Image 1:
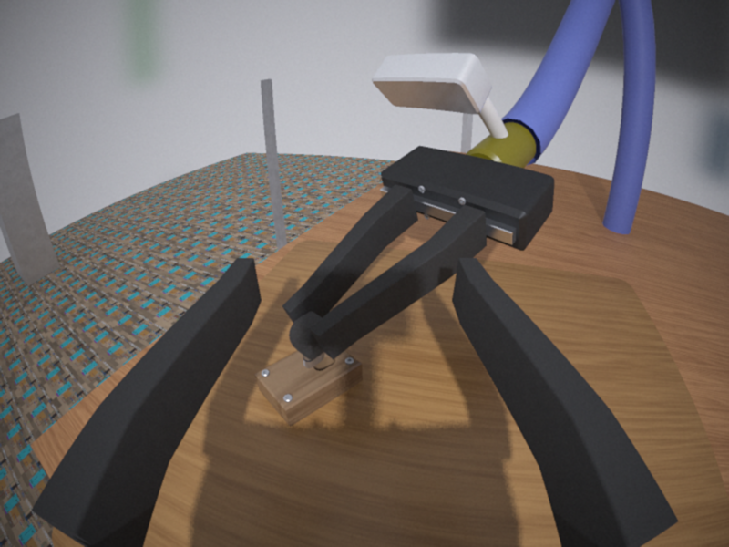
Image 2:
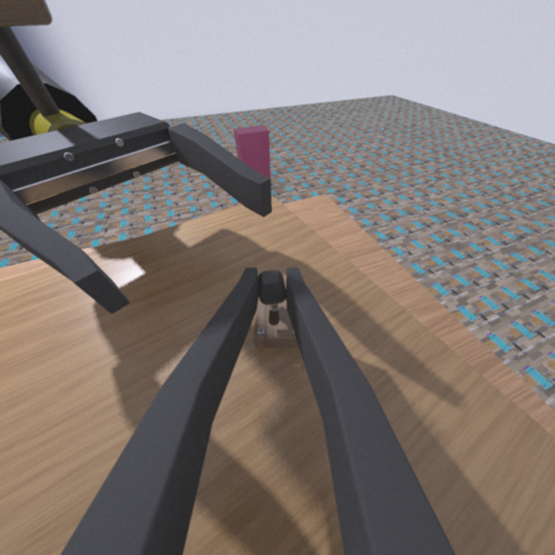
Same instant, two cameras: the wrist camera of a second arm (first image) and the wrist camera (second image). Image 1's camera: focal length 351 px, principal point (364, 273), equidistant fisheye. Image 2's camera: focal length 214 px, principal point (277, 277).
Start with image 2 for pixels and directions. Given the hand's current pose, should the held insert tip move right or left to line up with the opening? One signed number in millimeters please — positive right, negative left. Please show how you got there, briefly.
Tip at (274, 304), opening at (274, 316)
Gap along the axis ≈ 6.0 mm
Pushed straight in, it lands at (274, 308)
Its miss has a component of 0.6 px right
Scale that way ≈ 1.27 px/mm
Offset = 0.6 / 1.27 = 0.5 mm
=> -0.5
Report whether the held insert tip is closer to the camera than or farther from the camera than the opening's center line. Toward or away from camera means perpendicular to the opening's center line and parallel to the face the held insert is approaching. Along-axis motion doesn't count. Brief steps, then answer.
Image 2: tip at (274, 304), opening at (274, 316)
Image 1: tip at (313, 361), opening at (324, 363)
Let g be the gap along the axis, d the offset away from image 2's camera, and s the offset to the right in image 2
s ≈ 0.5 mm
In image 2 it looks 9.4 mm out along the axis: 0.49 g + 0.87 d = 9.4
In image 1 it looks 1.7 mm out along the axis: 0.71 g - 0.39 d + 0.58 s = 1.7
Solving: g = 6.0 mm, d = 7.4 mm
=> farther
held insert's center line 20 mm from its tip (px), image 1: (311, 338)
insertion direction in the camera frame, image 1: [0.01, 0.86, 0.51]
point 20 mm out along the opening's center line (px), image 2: (273, 302)
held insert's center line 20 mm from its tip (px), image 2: (272, 289)
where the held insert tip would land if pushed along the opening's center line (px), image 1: (314, 368)
